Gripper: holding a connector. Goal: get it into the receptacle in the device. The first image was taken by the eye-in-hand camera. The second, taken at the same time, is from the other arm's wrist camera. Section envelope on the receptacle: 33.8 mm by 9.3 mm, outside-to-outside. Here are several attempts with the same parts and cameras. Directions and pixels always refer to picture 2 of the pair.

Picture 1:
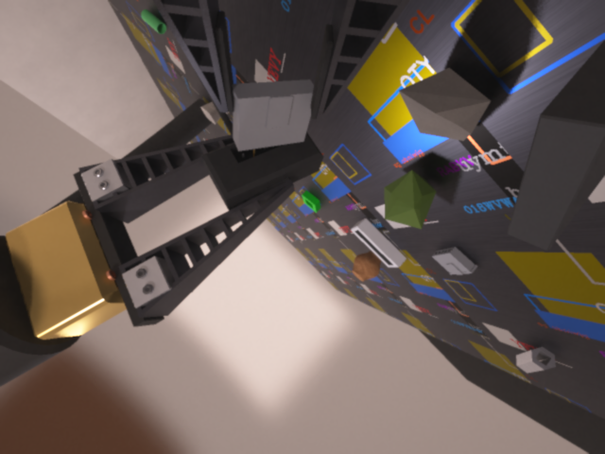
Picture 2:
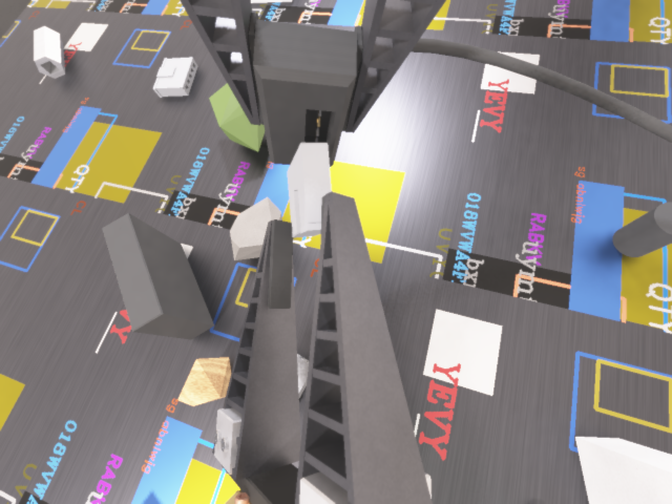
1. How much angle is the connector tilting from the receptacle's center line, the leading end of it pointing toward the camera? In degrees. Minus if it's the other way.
10

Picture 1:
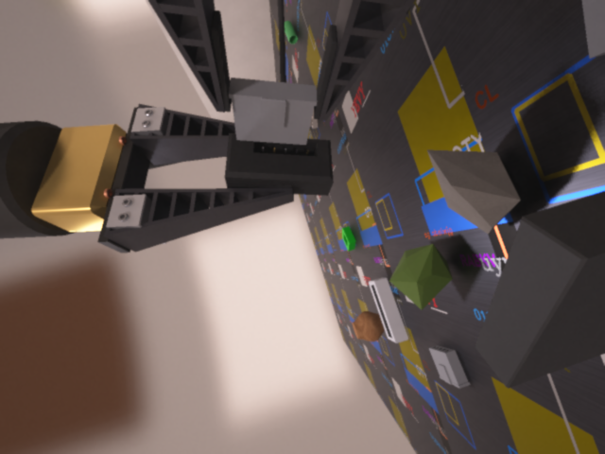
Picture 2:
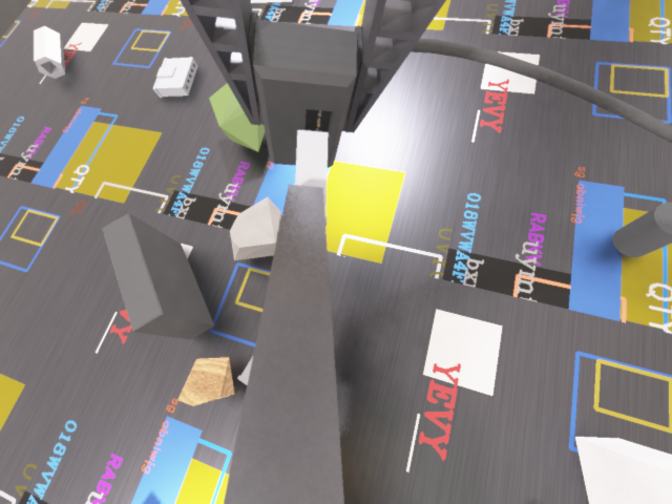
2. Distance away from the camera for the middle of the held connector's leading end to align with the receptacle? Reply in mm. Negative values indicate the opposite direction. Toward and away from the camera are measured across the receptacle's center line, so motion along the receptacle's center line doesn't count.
7.6
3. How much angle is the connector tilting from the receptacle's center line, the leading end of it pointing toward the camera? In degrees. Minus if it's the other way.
0
